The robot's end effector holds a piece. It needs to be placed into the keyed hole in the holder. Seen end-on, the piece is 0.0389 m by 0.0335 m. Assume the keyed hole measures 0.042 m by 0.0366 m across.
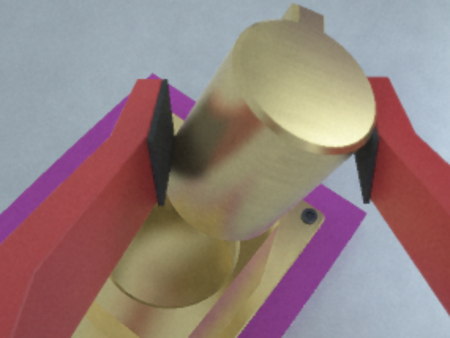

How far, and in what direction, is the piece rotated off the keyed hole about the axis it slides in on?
31 degrees counterclockwise

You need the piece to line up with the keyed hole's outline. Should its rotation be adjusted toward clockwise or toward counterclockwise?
It should be adjusted toward clockwise.

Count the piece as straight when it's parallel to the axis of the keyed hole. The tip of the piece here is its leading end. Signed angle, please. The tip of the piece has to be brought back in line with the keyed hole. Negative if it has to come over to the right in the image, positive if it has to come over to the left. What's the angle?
-20°

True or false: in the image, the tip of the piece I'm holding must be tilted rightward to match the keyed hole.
True

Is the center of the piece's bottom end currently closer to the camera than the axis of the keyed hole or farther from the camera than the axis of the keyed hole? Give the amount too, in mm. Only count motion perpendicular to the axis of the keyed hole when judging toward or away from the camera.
9.9 mm farther

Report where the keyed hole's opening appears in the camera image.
(169, 241)

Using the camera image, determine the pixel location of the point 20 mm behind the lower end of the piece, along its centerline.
(255, 143)

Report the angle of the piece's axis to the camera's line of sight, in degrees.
36

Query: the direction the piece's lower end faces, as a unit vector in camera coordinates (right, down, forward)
[-0.47, 0.54, 0.70]

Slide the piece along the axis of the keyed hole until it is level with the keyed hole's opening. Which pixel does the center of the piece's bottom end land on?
(219, 209)

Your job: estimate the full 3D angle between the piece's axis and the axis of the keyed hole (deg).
20
